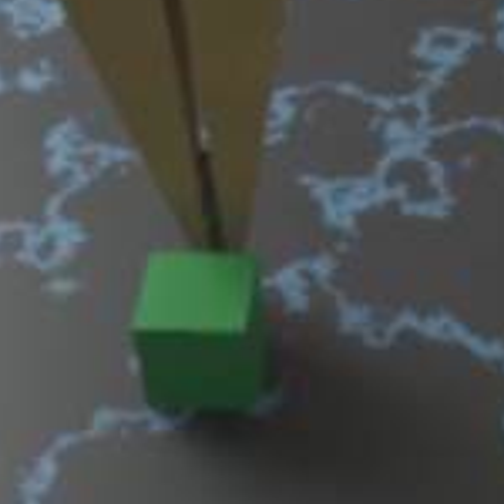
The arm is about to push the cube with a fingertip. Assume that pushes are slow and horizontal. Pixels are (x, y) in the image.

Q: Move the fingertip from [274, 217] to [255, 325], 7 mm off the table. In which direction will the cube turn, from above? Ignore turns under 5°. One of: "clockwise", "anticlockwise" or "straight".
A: clockwise
